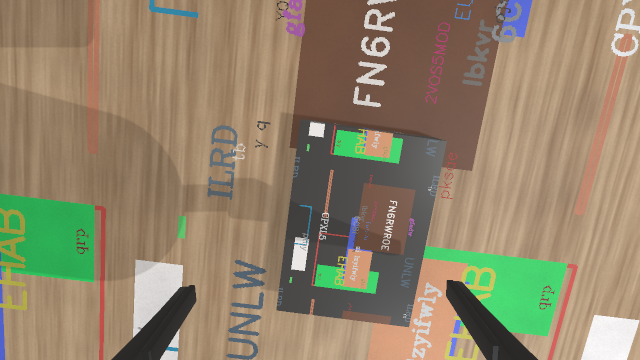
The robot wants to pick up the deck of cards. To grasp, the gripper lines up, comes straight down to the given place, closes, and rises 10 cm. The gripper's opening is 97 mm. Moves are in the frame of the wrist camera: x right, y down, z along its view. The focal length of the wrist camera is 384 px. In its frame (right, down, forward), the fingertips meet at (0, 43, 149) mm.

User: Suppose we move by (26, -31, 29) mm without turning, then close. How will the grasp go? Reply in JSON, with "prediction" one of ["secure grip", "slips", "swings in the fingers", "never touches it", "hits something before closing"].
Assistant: {"prediction": "secure grip"}

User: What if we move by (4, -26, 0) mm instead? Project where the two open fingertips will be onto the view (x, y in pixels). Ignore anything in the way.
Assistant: (206, 225) and (456, 219)

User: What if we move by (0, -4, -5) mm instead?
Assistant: (191, 285) and (450, 280)

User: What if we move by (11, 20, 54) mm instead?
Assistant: (250, 300) and (433, 297)

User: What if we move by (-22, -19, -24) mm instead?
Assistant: (104, 256) and (402, 250)

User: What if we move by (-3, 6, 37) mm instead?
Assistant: (214, 283) and (414, 279)

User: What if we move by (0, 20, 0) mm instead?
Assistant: (196, 344) and (445, 339)
